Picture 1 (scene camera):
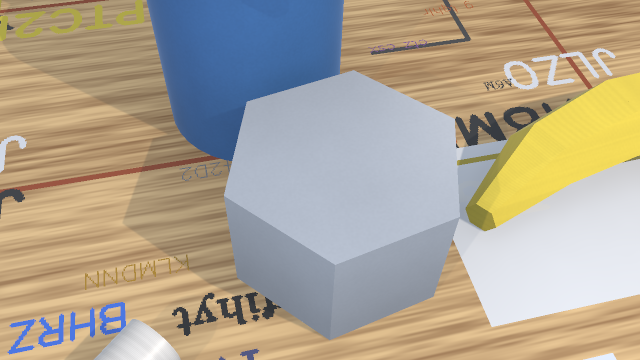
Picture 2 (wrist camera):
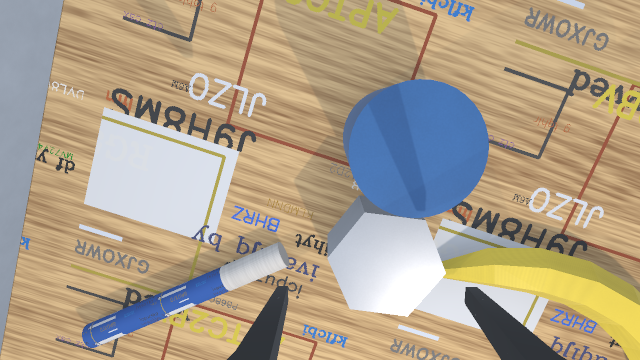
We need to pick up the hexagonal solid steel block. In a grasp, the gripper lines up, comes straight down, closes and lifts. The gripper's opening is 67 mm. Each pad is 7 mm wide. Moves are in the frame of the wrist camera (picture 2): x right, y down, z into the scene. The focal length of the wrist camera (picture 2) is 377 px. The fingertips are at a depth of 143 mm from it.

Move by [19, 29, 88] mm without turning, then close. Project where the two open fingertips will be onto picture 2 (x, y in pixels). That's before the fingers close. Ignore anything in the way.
[331, 297] and [440, 298]

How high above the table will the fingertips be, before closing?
14 mm

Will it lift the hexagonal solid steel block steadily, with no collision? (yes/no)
no

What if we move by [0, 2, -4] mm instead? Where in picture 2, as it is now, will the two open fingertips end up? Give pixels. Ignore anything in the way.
[287, 301] and [469, 302]
